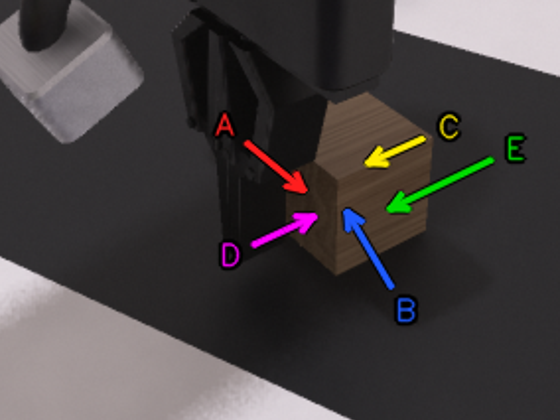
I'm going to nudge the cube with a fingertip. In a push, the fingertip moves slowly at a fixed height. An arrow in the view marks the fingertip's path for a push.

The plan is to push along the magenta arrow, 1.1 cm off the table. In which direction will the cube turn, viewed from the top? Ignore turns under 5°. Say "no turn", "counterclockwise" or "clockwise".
no turn

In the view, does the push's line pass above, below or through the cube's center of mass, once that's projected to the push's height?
Through it

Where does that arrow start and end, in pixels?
From (254, 244) to (313, 216)
